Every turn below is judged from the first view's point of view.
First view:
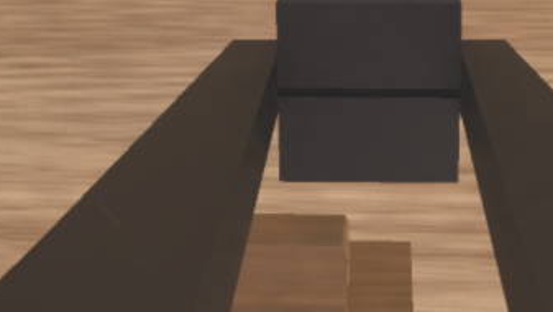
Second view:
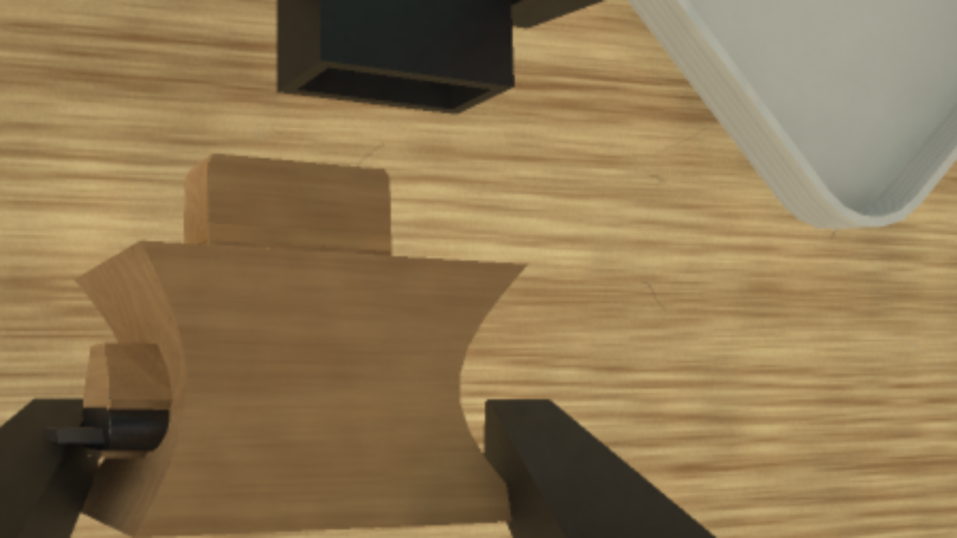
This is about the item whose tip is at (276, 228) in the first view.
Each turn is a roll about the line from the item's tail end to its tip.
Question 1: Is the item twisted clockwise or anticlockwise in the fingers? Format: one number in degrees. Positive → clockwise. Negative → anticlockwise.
-23

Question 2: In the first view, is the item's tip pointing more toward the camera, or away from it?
Toward
